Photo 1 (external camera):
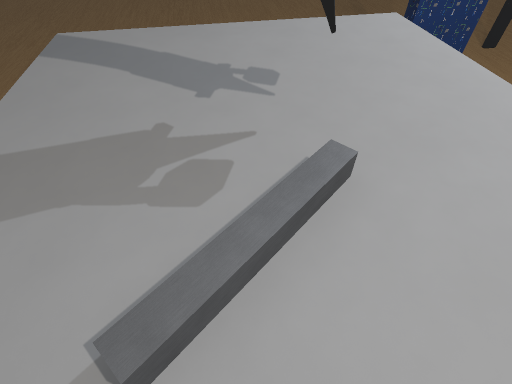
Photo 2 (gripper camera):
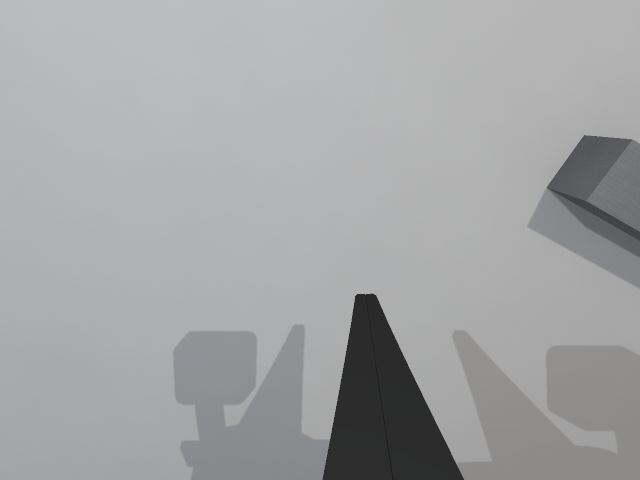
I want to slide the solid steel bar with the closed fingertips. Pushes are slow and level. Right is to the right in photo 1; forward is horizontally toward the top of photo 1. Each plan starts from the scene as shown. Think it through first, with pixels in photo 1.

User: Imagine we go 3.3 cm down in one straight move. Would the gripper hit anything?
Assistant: Path of the gripper's tip: (333, 32) to (327, 65)
Height above the table: 8.8 cm to 5.5 cm
Nothing is in the way.
Answer: No

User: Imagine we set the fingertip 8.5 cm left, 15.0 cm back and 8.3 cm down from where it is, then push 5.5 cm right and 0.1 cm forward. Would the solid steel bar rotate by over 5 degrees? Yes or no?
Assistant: Center of mass: (259, 234)
Path: (247, 202) to (312, 201)
Looking along the push, its line passes 4.0 cm left of the center of mass.
Pushing on the left turns it clockwise.
Answer: Yes
